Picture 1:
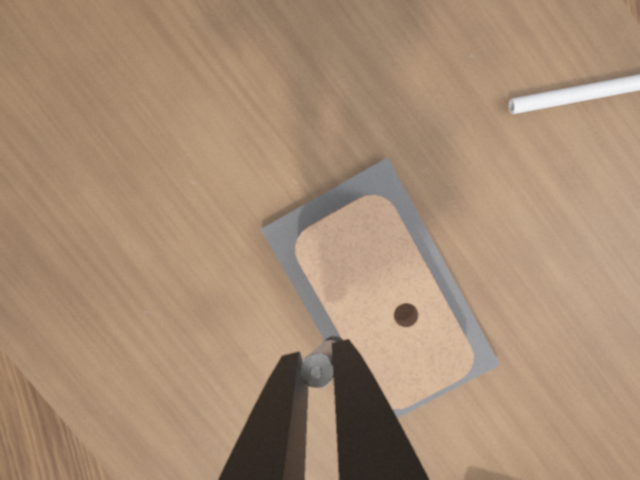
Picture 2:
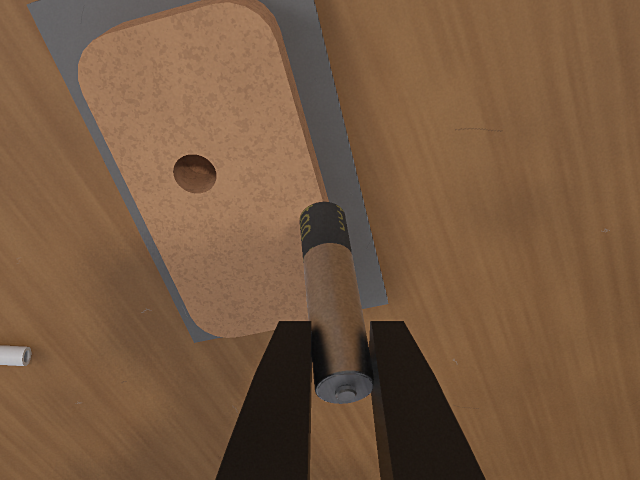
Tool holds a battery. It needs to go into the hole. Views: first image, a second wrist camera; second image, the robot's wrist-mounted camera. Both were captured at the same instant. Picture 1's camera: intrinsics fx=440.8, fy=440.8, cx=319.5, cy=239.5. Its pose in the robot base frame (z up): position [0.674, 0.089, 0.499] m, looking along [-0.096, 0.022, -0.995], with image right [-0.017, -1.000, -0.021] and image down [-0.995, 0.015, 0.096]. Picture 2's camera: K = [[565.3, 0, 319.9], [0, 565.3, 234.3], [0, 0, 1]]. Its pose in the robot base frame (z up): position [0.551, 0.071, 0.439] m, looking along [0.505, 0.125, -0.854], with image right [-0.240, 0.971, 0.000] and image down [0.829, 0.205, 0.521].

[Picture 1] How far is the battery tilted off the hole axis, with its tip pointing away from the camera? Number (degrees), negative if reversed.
12.8

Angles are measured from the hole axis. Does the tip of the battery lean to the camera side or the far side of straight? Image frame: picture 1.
It leans to the far side, by 12.8°.

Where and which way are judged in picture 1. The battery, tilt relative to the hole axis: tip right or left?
right

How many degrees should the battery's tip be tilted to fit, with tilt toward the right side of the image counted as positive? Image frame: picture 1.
-4.3°

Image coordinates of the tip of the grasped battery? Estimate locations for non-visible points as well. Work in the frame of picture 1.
(334, 349)

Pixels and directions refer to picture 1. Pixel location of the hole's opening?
(406, 315)

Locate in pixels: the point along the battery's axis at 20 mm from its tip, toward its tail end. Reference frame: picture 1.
(327, 357)

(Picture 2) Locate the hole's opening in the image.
(194, 174)

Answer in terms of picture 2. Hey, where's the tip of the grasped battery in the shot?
(322, 218)

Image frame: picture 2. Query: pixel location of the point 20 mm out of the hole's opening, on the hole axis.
(178, 211)

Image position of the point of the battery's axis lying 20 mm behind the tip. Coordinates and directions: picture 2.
(331, 284)

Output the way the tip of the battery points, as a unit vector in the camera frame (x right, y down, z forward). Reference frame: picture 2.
[-0.09, -0.69, 0.72]

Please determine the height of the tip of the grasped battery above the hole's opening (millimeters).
22.2 mm

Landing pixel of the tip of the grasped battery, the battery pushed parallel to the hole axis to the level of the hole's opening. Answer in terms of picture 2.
(322, 176)

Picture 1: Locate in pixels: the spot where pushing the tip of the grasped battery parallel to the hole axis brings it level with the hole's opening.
(334, 332)
